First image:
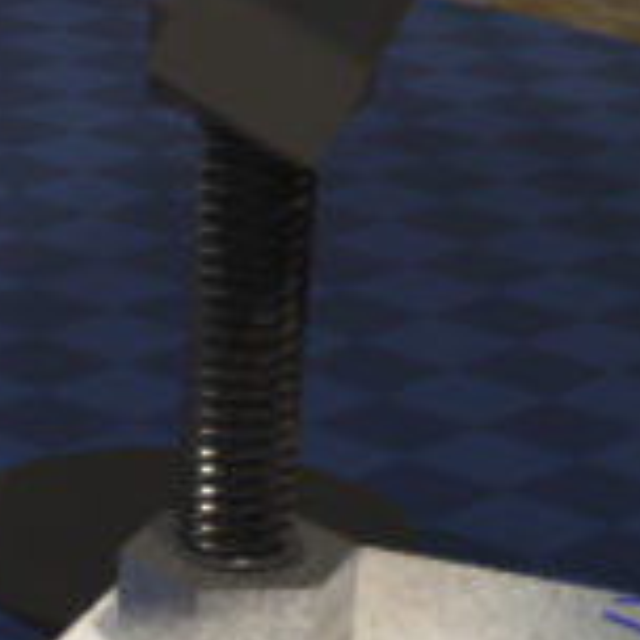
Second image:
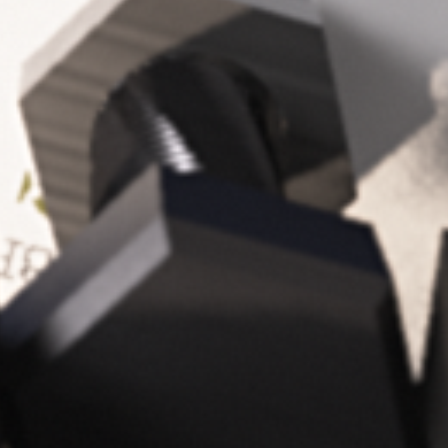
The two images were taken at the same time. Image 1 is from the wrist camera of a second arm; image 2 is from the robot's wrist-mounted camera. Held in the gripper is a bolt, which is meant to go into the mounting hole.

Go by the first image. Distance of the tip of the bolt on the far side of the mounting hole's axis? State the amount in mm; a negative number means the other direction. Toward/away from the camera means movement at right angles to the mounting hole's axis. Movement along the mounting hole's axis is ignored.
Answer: -0.6

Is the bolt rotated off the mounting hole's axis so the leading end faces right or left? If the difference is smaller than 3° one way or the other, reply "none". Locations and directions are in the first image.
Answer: none
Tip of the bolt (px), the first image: (233, 548)
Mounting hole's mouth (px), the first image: (240, 548)
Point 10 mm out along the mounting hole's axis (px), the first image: (246, 451)
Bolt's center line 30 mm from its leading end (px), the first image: (251, 250)
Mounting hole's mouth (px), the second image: (189, 149)
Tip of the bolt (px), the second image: (179, 140)
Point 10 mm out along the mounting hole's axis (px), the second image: (194, 190)
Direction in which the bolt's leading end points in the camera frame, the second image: [0.00, -0.38, 0.92]
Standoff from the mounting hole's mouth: 0.2 mm
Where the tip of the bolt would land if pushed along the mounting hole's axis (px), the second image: (179, 139)
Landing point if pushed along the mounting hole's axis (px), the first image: (233, 550)

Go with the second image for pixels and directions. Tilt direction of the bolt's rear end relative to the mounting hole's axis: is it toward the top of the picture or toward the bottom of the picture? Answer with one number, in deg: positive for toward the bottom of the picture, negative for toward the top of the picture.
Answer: 0
